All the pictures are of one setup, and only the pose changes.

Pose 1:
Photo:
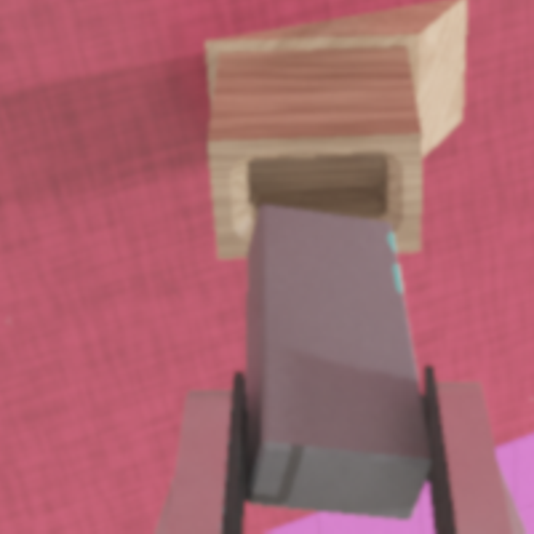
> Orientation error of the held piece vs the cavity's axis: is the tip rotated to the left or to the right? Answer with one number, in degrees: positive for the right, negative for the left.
-2
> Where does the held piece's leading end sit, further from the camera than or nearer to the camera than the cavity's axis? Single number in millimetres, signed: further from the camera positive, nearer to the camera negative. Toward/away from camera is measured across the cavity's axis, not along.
-2.6
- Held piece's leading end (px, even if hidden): [318, 238]
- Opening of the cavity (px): [317, 198]

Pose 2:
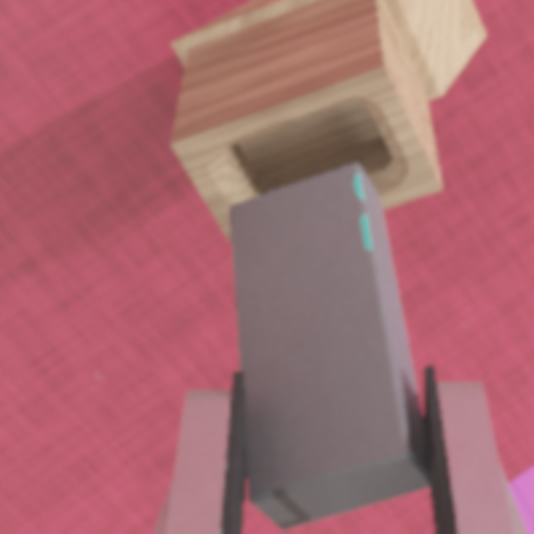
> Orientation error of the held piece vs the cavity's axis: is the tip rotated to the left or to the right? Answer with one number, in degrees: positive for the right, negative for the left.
-6
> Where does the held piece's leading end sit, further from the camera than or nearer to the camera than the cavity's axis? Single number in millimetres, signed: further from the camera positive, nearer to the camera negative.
2.2
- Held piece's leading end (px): [305, 200]
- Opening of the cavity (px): [308, 167]

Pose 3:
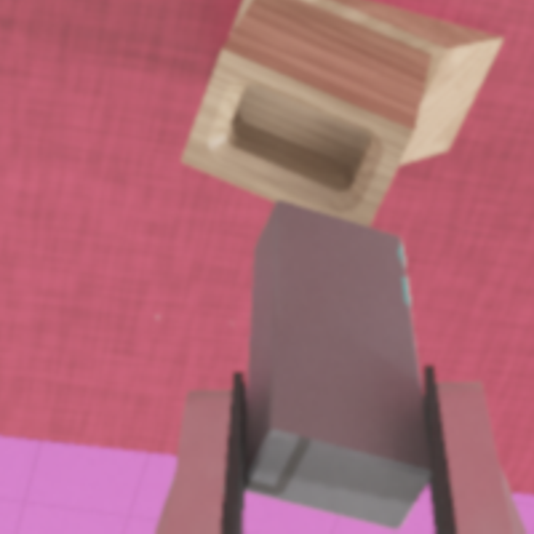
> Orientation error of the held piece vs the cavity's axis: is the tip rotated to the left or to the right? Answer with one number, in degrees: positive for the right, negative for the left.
-13
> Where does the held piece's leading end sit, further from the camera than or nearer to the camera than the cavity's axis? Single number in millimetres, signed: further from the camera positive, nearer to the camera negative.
0.8
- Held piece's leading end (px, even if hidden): [327, 241]
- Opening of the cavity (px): [294, 146]

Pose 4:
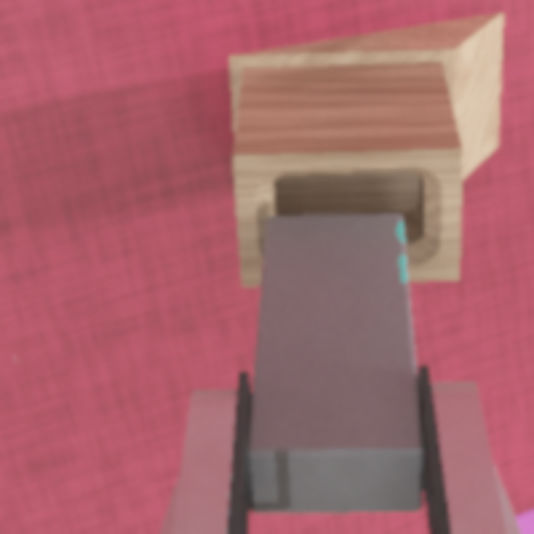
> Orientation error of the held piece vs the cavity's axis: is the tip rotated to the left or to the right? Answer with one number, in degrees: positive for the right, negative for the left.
1
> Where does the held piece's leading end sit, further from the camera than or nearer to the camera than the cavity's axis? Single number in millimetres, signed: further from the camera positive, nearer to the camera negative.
1.9
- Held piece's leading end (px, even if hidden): [335, 240]
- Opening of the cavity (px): [349, 219]

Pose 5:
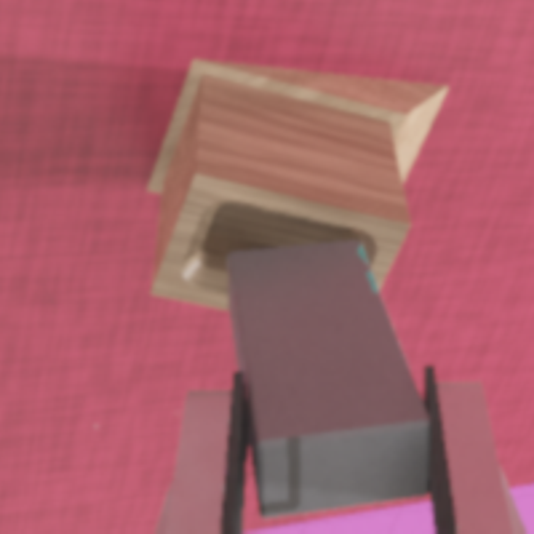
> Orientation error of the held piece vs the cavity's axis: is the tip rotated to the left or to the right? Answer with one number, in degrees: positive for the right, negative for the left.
-6
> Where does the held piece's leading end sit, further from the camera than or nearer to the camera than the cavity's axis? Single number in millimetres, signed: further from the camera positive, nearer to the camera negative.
1.1
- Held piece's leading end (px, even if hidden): [294, 275]
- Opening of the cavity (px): [279, 259]

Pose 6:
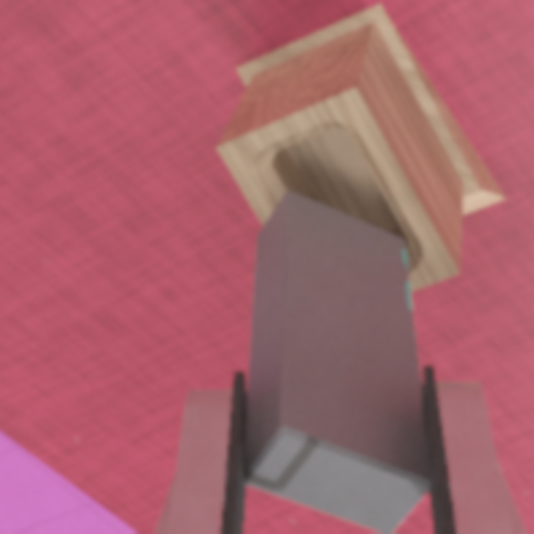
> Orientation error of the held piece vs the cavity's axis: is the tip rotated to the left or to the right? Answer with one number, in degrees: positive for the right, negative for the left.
-11
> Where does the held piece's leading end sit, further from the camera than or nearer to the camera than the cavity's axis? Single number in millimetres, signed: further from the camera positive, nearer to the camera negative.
2.7
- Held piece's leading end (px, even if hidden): [330, 237]
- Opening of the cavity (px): [338, 210]

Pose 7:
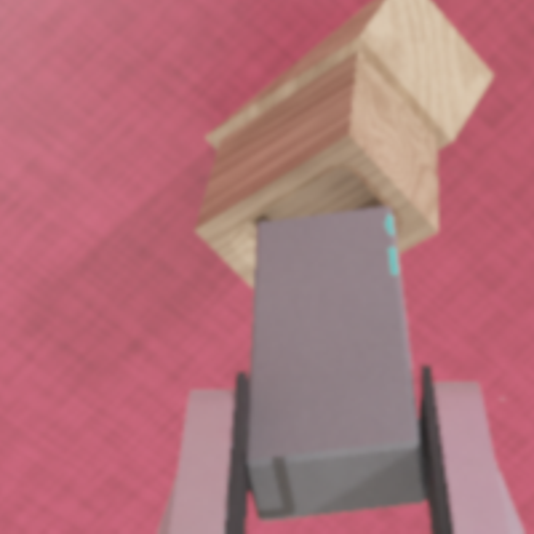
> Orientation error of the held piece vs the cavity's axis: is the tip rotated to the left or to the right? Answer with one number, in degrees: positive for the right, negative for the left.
-6
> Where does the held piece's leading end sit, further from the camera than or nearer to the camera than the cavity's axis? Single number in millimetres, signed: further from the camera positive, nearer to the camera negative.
-10.8
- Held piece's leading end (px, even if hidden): [328, 239]
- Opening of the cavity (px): [315, 230]

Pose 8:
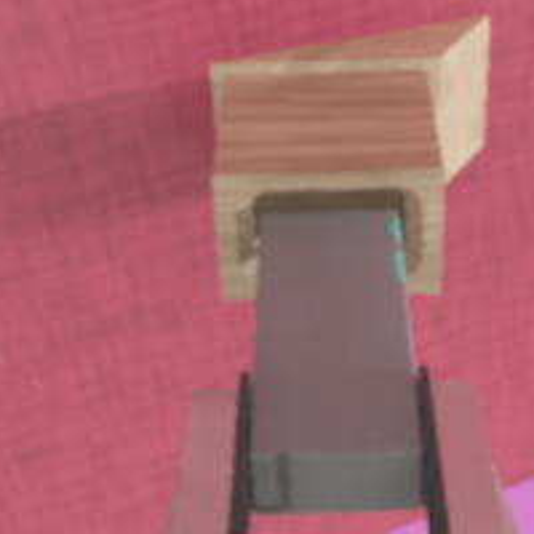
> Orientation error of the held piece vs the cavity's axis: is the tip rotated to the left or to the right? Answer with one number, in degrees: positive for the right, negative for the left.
0
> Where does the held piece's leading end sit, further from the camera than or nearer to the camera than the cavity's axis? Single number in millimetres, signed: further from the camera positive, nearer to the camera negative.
0.0
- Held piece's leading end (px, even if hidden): [330, 237]
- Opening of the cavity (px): [330, 236]
